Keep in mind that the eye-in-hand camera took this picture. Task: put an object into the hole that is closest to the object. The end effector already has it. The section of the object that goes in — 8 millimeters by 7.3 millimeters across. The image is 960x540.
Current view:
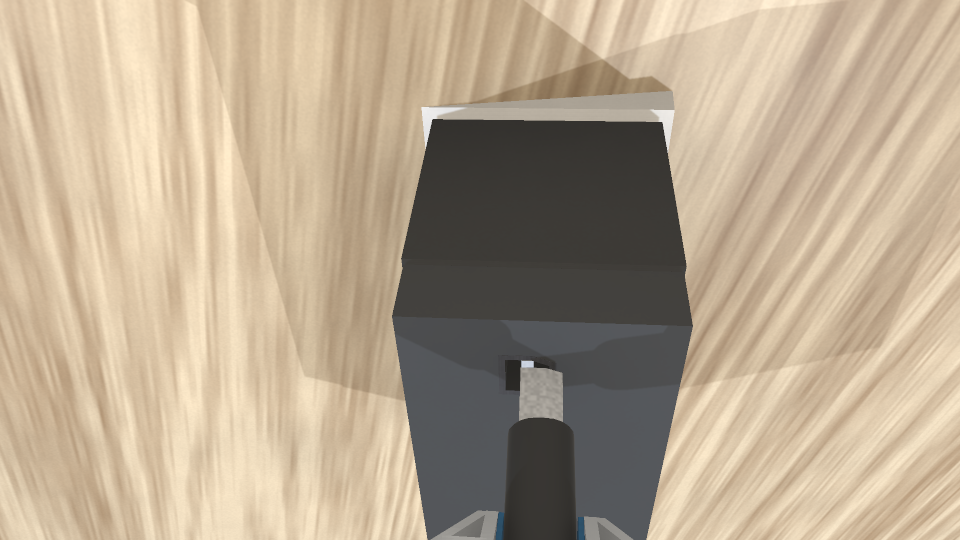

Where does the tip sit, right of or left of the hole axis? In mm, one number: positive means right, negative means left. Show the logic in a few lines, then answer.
Tip at (541, 380), hole at (527, 376)
Gap along the axis ≈ 1.4 mm
Pushed straight in, it lands at (541, 374)
Its miss has a component of 14.2 px right
Scale that way ≈ 5.6 px/mm
Offset = 14.2 / 5.6 = 2.5 mm
Final answer: 2.5

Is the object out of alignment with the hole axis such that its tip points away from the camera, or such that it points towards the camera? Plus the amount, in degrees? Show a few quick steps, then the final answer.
Tip at (541, 380)
20 mm back along its center line: (540, 482)
If it were straight, that would be at (538, 479)
The difference has a component of 2.9 px away from the camera
At about 3.46 px/mm, that's 2.9 / 3.46 = 0.8 mm
Its tail end leans asin(0.8 / 20) = 2° that way, so its tip points towards the camera
Final answer: 2° towards
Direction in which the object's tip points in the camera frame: [0.06, -0.71, 0.70]
